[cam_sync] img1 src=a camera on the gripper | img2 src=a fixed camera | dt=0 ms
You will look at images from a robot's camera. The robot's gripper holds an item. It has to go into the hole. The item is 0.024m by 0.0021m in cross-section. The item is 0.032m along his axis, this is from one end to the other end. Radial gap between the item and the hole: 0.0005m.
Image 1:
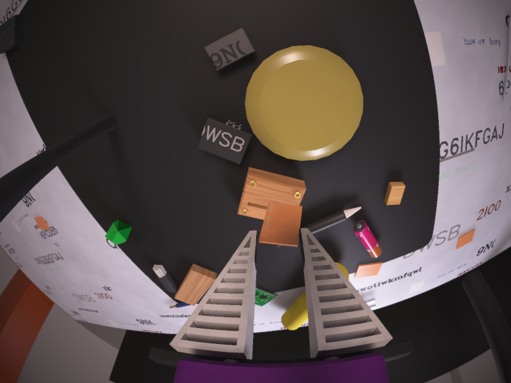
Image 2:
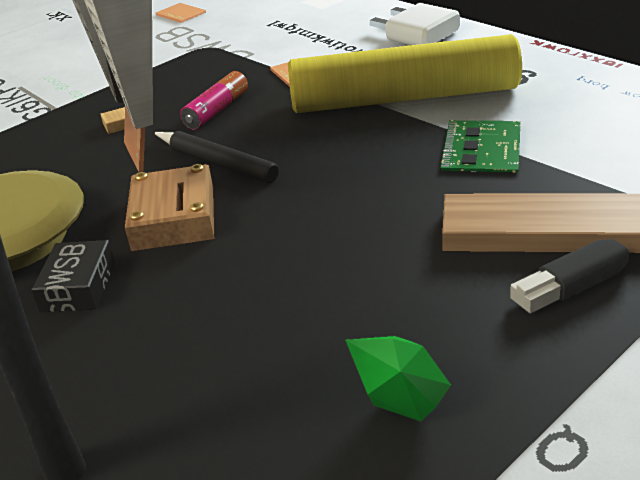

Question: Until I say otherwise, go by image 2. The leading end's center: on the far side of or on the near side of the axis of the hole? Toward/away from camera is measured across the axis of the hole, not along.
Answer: Far side
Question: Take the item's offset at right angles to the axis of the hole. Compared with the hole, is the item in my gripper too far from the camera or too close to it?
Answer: It's too far from the camera.
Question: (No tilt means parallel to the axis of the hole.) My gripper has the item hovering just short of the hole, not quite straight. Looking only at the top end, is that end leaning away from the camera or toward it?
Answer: Toward the camera.
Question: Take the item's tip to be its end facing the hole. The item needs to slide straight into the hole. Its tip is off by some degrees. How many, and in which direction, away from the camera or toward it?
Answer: 9 degrees, away from the camera.
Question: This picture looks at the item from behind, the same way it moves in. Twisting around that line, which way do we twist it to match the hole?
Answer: Clockwise.
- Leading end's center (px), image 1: [285, 205]
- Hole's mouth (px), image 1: [262, 207]
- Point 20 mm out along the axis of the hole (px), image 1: [262, 223]
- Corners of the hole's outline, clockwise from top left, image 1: [248, 202], [278, 209], [277, 212], [247, 205]
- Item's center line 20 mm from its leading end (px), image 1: [280, 228]
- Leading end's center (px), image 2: [133, 156]
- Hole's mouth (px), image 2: [179, 196]
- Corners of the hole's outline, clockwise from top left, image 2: [177, 183], [183, 182], [182, 210], [175, 211]
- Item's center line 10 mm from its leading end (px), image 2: [134, 139]
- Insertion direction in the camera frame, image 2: [0.10, 0.81, 0.57]
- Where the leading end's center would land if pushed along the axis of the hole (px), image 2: [141, 189]
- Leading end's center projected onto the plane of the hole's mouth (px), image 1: [283, 191]
